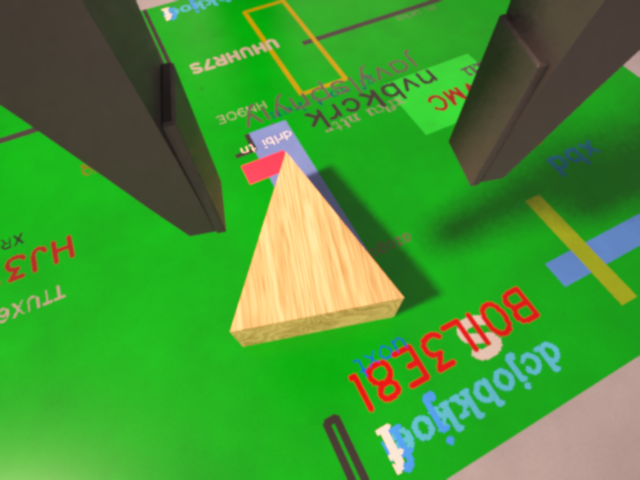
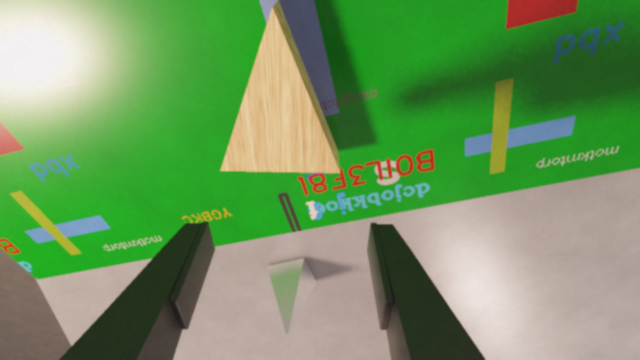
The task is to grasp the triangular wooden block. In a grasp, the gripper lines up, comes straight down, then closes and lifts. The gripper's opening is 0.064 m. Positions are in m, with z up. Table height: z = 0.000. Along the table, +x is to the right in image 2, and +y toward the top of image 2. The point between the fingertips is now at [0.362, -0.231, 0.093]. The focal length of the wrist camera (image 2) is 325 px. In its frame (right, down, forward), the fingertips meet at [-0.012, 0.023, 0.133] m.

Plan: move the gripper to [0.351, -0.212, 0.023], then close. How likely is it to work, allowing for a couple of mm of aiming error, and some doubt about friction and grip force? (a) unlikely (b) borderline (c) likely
c

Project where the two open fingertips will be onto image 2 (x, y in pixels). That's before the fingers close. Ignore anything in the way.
[220, 119] and [336, 120]

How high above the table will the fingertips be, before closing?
0.023 m
